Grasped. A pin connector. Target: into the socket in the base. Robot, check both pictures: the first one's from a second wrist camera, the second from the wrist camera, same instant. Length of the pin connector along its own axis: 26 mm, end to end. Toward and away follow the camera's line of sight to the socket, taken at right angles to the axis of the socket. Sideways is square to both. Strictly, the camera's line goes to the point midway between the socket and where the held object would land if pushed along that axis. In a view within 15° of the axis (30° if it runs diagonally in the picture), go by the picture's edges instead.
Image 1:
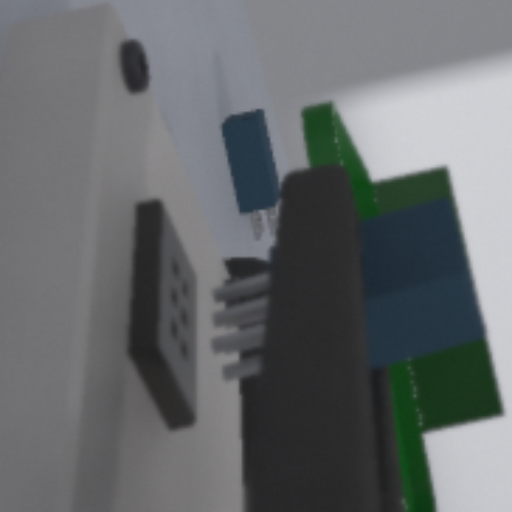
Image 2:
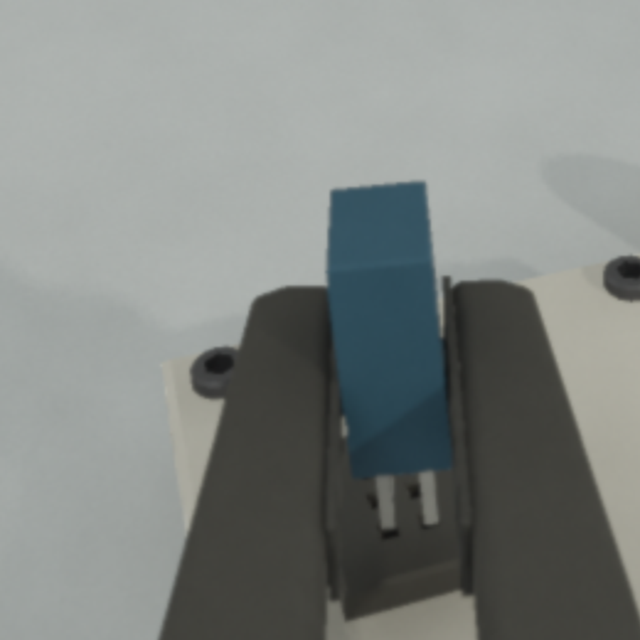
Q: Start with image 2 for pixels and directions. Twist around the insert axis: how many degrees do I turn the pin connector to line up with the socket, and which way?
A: 14°, counterclockwise

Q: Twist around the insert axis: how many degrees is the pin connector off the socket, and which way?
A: 14°, clockwise

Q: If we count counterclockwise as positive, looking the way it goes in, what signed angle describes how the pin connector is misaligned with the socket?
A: -14°

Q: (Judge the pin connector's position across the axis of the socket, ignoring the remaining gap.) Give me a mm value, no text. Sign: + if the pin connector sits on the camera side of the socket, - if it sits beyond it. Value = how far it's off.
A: 3.8

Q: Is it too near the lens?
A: Yes

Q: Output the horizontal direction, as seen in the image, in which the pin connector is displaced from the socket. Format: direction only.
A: right

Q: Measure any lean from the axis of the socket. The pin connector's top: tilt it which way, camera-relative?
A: Toward the camera.

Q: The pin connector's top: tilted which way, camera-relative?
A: Away from the camera.

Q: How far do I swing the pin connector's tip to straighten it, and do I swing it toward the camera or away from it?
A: 2°, away from the camera

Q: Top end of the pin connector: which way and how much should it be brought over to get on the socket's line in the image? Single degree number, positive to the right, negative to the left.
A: 2°
